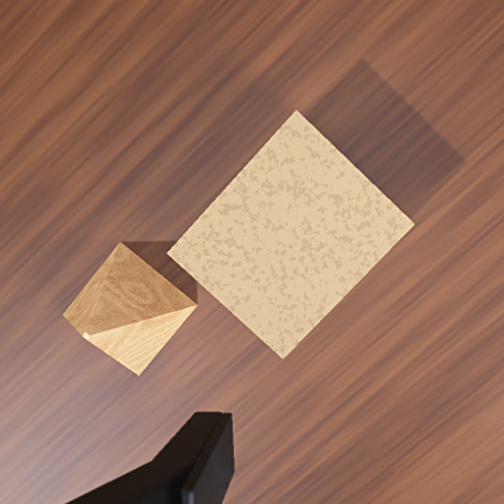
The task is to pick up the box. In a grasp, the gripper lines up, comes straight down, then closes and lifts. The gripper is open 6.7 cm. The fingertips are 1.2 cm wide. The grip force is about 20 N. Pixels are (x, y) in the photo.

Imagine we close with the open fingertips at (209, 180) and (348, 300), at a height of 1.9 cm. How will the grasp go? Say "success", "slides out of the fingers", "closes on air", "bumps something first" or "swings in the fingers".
success
